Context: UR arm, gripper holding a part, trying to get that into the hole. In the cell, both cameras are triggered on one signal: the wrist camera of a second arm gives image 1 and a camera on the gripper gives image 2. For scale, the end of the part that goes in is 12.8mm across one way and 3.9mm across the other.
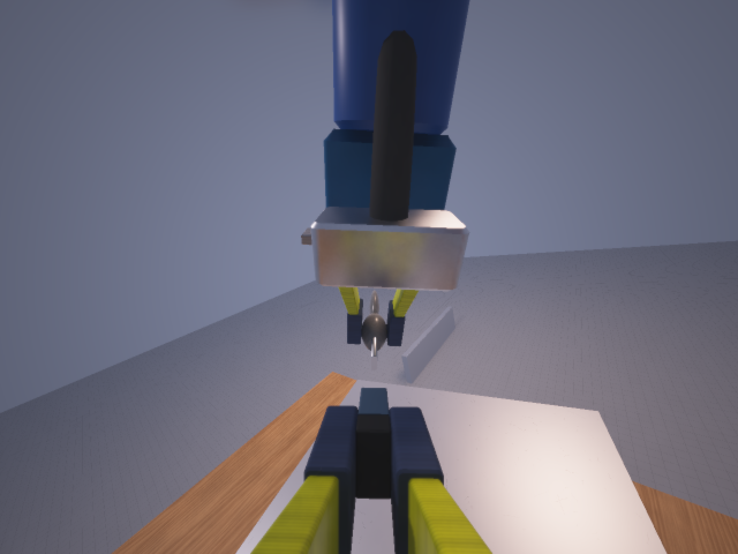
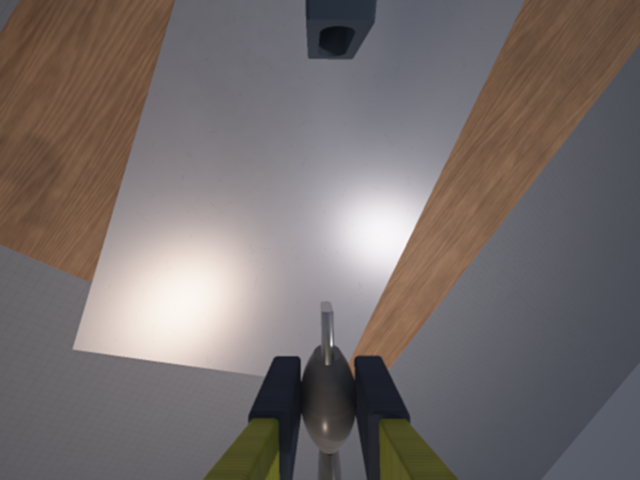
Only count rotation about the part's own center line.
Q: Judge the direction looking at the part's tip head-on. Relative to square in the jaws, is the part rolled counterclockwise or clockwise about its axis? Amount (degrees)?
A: 3° counterclockwise
